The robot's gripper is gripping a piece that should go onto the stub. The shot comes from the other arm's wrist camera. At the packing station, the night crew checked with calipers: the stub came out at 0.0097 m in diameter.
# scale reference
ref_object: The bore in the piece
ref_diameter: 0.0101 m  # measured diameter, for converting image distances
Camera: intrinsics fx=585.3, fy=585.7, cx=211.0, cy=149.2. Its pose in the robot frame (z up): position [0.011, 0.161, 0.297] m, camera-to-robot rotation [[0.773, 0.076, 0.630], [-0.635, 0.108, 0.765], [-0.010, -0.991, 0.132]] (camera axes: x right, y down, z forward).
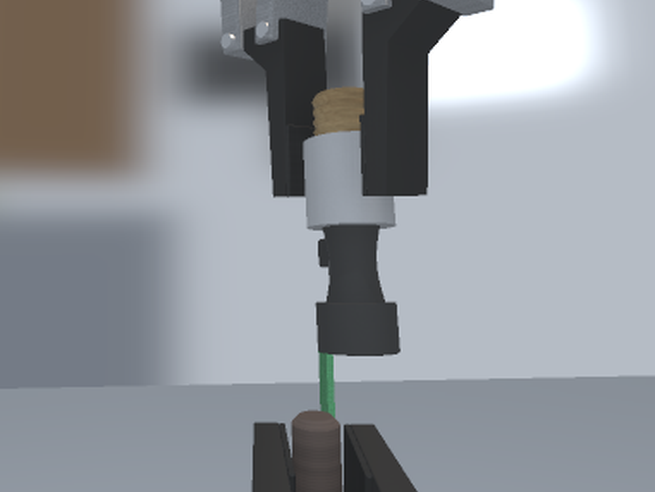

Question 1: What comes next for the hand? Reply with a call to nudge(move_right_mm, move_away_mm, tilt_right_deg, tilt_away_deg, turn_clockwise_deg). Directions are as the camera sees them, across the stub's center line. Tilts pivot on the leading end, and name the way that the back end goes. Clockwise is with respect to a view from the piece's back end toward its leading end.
nudge(-10.1, -30.8, 1, -5, 0)
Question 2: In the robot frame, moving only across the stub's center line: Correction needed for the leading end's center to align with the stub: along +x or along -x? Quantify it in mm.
-x, 30.3 mm
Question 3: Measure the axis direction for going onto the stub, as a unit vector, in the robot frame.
[-0.01, -0.01, -1.00]
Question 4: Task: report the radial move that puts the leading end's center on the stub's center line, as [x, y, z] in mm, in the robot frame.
[-30.3, -11.5, 0.3]
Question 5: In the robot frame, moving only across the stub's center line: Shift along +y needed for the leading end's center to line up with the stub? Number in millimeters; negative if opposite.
-11.5
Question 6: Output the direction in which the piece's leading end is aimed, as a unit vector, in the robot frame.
[-0.07, -0.08, -0.99]
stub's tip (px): (315, 415)
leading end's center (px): (358, 351)
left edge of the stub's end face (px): (298, 414)
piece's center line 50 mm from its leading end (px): (346, 158)
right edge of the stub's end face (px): (332, 416)
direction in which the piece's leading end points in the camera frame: [0.01, 0.97, -0.23]
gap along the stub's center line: 6.9 mm
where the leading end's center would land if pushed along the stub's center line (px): (359, 380)
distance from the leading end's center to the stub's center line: 32.4 mm
